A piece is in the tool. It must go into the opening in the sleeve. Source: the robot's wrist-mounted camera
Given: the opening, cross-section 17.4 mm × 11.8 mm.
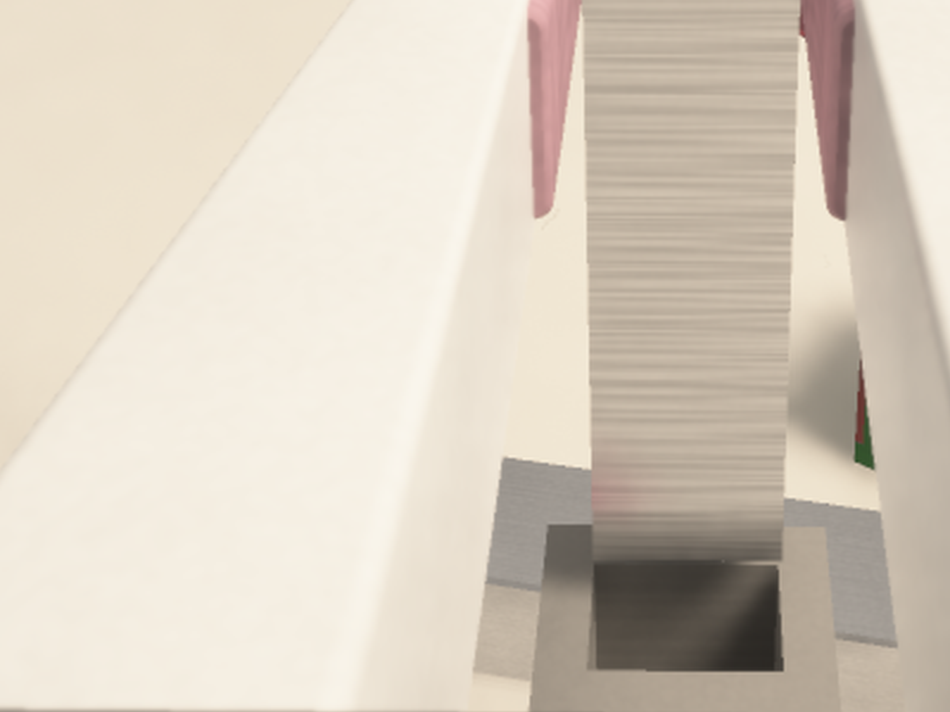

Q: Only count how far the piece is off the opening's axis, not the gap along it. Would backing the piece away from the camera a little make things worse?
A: Yes

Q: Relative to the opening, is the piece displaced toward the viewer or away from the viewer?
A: Away from the viewer

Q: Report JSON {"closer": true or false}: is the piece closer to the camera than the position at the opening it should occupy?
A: {"closer": false}

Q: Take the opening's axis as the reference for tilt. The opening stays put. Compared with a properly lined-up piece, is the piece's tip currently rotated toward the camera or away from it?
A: The tip is rotated 3.0° toward the camera.

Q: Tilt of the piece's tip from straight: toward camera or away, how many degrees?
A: Toward, 3.0°

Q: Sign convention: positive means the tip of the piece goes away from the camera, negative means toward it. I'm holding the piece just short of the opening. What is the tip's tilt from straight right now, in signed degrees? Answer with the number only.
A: -3.0
